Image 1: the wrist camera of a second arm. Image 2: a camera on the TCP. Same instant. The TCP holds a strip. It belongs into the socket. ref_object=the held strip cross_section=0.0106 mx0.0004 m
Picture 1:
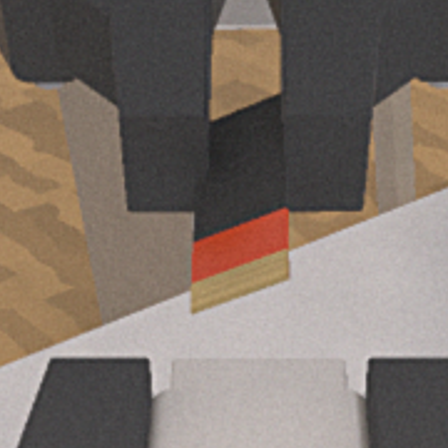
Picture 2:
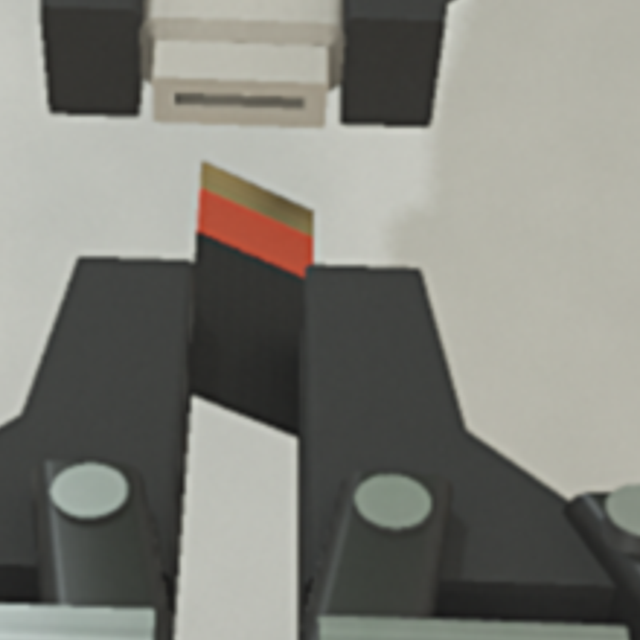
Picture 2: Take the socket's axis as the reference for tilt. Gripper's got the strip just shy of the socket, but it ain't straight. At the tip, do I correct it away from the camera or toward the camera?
Toward
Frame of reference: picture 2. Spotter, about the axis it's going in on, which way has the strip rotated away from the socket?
Clockwise
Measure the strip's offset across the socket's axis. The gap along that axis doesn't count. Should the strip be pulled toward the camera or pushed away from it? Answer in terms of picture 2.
pushed
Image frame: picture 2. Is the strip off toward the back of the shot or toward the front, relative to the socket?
Toward the front
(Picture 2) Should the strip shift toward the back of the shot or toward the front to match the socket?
Toward the back
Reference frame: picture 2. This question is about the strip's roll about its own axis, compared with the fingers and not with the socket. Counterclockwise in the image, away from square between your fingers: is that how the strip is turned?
No
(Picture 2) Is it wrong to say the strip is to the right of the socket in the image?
No
